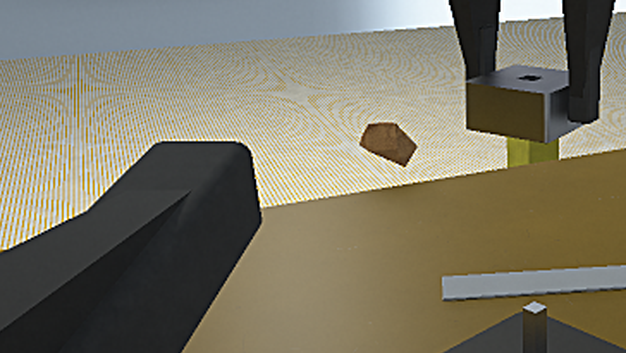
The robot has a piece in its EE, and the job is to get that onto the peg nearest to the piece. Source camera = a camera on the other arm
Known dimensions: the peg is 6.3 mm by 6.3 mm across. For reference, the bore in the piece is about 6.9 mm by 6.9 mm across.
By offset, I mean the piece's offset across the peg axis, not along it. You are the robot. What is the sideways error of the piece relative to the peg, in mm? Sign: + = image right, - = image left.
-1.3 mm
